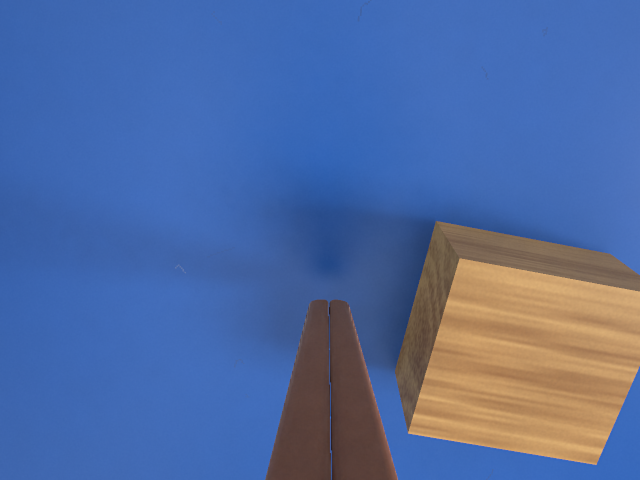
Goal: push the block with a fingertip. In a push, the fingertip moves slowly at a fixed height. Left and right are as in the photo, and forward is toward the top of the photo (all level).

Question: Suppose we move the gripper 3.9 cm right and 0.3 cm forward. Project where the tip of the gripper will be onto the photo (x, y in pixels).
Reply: [482, 294]

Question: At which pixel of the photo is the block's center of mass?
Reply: [513, 339]

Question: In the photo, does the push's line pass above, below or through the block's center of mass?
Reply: Above it

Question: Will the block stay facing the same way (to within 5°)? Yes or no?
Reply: No
